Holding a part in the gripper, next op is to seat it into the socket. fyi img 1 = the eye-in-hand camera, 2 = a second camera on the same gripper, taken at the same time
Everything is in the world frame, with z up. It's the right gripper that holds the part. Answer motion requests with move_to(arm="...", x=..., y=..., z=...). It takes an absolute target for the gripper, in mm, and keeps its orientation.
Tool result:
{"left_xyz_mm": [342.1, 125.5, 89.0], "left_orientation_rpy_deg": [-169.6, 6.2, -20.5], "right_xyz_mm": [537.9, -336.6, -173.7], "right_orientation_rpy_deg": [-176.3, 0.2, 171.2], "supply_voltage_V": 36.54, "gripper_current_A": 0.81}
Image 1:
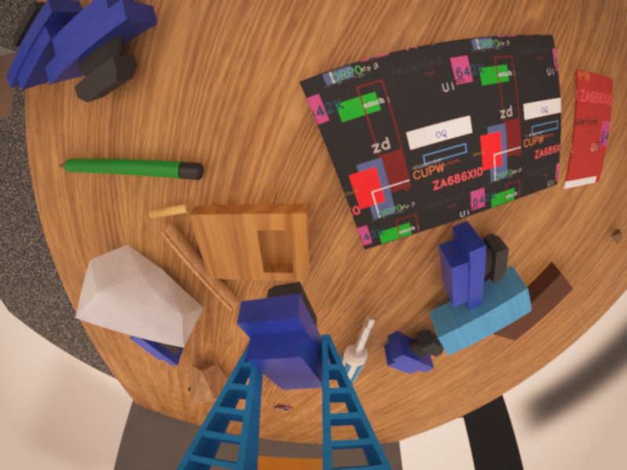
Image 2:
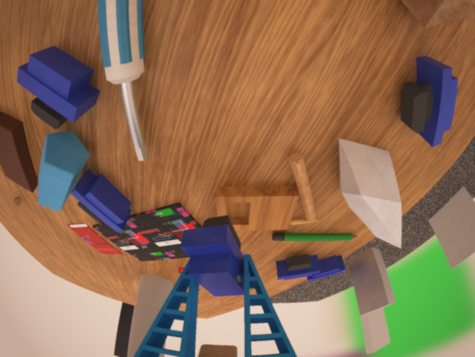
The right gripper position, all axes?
[537.9, -336.6, -173.7]
